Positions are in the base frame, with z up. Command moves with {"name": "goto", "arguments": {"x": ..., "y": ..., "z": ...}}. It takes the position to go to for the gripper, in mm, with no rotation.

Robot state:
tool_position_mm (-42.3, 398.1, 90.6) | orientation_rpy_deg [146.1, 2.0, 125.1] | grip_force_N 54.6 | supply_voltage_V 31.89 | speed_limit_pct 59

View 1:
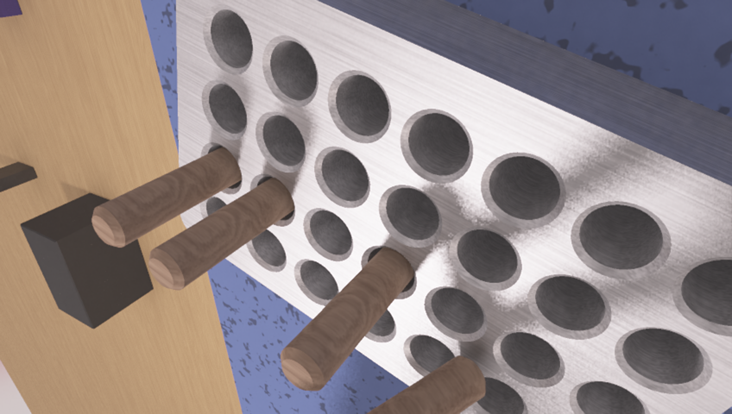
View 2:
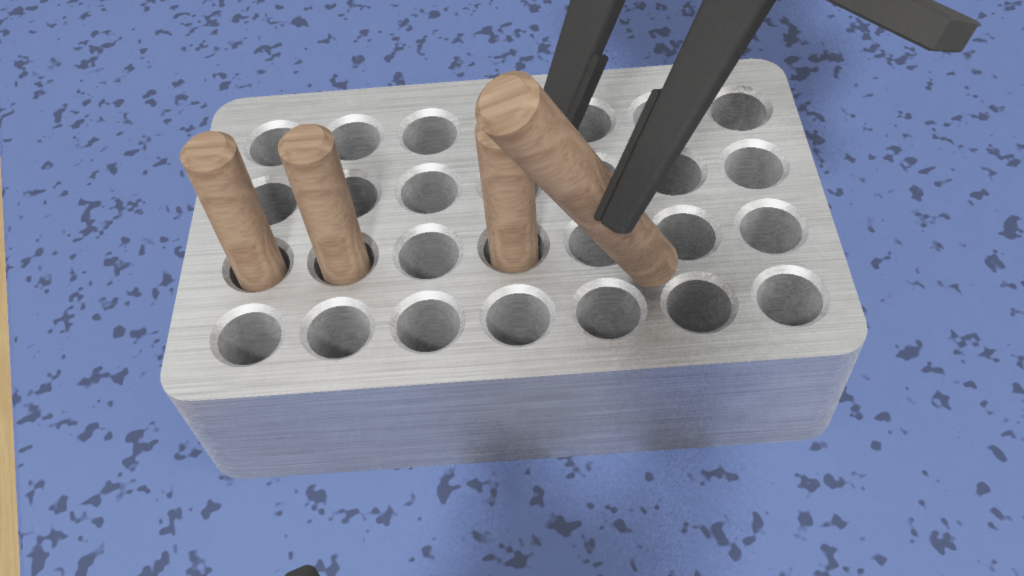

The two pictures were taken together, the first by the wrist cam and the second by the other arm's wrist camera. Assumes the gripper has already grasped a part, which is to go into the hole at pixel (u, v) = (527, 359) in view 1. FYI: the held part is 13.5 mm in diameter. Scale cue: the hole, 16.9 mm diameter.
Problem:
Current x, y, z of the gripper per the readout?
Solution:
(-42.3, 398.1, 90.6)

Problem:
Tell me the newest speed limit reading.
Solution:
59%

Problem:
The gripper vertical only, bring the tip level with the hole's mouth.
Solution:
{"name": "goto", "arguments": {"x": -42.3, "y": 398.1, "z": 87.1}}
